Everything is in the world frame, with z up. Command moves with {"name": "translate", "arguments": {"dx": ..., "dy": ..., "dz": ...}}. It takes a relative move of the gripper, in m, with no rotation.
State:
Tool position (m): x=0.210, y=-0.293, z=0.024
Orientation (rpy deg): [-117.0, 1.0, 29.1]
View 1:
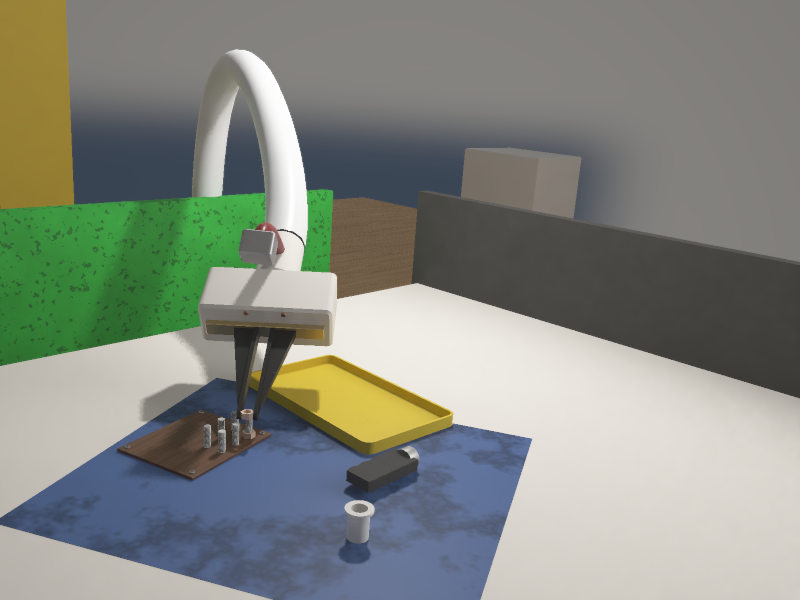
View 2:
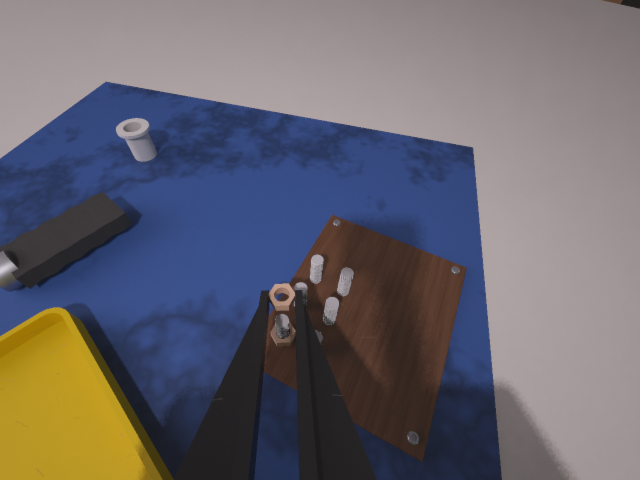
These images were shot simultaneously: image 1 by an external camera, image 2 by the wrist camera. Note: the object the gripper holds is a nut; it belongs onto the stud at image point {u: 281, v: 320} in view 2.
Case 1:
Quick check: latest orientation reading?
[-117.0, 1.0, 29.1]
